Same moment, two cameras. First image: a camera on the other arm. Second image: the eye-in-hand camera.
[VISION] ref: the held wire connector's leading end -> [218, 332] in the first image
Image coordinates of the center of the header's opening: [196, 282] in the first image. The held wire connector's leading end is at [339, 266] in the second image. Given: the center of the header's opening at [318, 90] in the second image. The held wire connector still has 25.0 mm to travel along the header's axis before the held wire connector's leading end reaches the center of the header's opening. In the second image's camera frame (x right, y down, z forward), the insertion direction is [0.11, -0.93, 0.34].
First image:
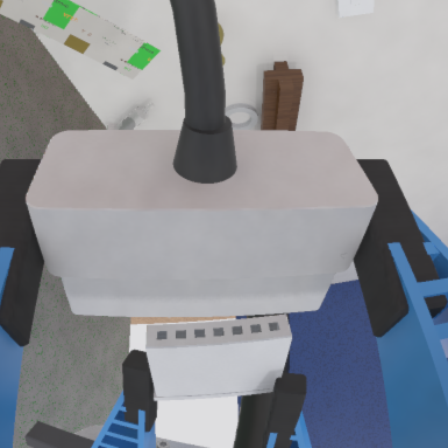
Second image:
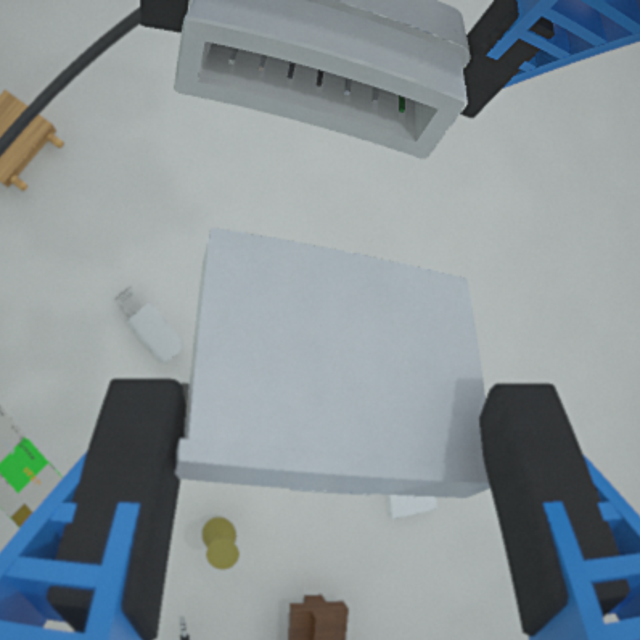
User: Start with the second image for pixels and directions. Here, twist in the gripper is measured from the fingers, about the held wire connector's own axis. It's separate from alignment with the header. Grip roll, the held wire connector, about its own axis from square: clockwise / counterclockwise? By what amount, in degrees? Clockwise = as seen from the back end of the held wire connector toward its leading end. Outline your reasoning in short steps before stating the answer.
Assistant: Across its leading end, its midline runs from [206, 243] to [453, 290]
Square in the fingers, that would run from [206, 265] to [466, 271]
So it's rolled about 16° clockwise
Answer: clockwise, 16 degrees

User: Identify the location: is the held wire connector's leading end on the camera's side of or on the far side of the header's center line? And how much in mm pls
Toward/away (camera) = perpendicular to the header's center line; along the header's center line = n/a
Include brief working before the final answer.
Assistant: The second image: leading end at [339, 266], header at [318, 90]
The first image: leading end at [218, 332], header at [196, 282]
Let g be the gap along the axis, d the offset away from the second image's camera, and s the offset to the right in the second image
s ≈ 5.1 mm
In the second image it looks 20.5 mm out along the axis: 0.63 g + 0.77 d - 0.04 s = 20.5
In the first image it looks 10.8 mm out along the axis: 0.61 g - 0.78 d + 0.11 s = 10.8
Solving: g = 25.0 mm, d = 6.4 mm
Answer: far side, 6.4 mm

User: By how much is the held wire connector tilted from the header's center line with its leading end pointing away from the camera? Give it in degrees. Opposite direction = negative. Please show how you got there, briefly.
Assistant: If it were straight, the held wire connector would be seen about 57° from end-on
It's seen about 54° from end-on
Its back end leans 57 - 54 = 3° towards the camera, so its leading end points away from the camera
Answer: +3

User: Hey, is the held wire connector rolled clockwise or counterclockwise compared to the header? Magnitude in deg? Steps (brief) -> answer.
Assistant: Across its leading end, its midline runs from [206, 243] to [453, 290]
Matched to the header, that would run from [206, 243] to [454, 289]
So it's rolled about 0°
Answer: 0 degrees

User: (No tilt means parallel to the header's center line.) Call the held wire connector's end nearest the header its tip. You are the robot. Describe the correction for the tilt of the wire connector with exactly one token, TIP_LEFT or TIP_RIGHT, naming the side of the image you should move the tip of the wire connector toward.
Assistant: TIP_RIGHT
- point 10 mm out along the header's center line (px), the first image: [193, 315]
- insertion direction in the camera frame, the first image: [0.00, -0.81, -0.58]
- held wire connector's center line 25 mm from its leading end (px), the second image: [344, 468]
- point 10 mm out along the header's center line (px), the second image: [311, 139]
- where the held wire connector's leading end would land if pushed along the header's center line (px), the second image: [350, 126]
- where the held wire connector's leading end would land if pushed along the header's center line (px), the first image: [231, 259]

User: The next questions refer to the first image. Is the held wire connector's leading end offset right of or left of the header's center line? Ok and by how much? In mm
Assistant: right, 5.5 mm

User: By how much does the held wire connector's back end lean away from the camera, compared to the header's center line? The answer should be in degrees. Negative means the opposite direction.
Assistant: -4

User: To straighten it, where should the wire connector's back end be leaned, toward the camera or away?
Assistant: It should be leaned away from the camera.
